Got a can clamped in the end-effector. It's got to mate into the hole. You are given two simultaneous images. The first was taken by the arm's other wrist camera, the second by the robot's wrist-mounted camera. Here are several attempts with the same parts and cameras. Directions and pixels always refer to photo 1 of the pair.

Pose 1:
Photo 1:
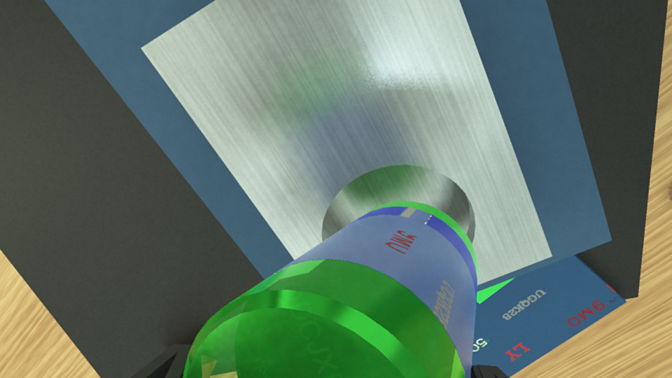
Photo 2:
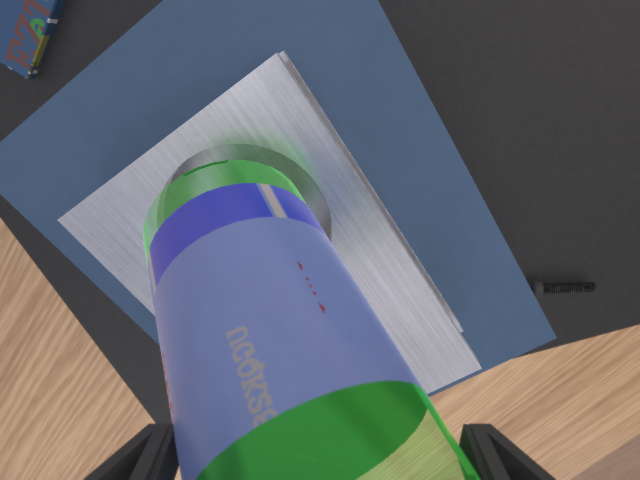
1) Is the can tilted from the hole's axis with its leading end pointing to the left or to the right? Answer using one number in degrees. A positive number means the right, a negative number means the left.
+15
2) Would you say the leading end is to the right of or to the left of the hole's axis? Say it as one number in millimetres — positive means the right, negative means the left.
+0.9
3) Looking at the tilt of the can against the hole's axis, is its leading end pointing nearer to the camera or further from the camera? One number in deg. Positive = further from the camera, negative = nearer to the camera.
+24
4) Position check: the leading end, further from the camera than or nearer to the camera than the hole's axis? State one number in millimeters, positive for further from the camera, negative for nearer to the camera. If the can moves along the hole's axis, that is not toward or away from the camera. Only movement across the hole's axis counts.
+6.7

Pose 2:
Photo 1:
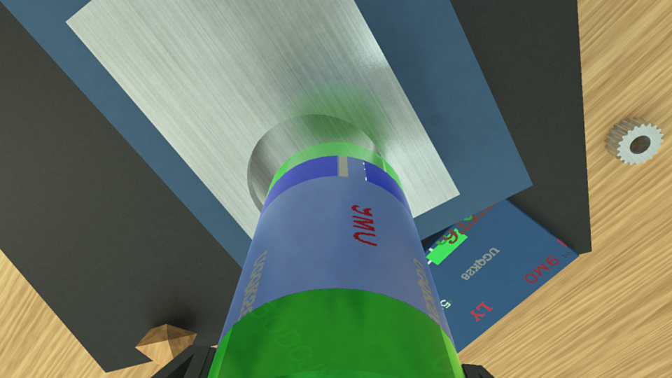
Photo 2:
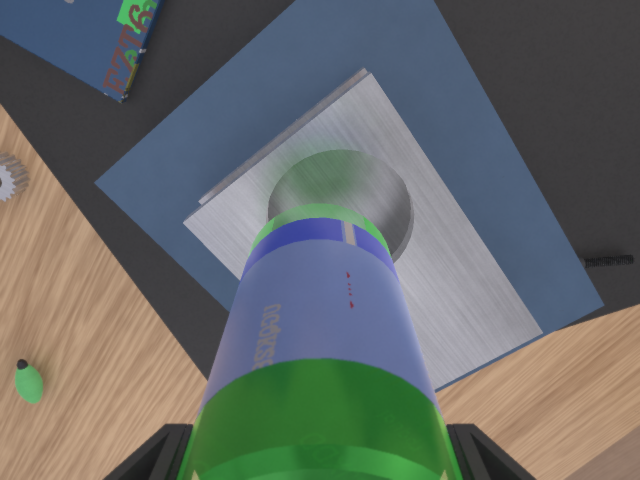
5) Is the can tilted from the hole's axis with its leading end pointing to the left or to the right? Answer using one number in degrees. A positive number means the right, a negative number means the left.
0
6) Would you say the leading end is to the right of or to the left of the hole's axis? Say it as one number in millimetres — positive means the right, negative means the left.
+8.0
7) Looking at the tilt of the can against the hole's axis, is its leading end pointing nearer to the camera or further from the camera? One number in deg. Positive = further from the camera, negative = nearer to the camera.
0
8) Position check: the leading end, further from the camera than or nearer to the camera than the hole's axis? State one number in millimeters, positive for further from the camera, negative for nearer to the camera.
-4.5

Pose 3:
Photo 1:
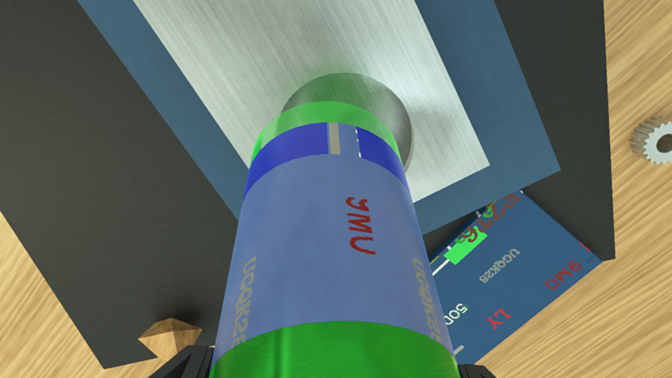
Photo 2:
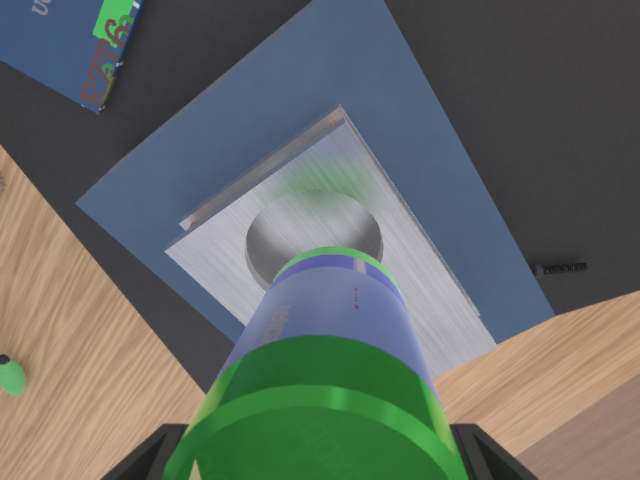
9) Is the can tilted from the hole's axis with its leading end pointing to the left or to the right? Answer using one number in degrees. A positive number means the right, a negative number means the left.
-6
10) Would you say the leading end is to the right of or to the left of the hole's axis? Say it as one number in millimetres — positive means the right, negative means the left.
-5.9
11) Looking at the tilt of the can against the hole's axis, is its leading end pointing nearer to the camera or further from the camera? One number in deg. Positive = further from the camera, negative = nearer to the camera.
-18
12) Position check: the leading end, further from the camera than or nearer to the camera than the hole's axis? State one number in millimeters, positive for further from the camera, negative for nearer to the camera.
-2.8
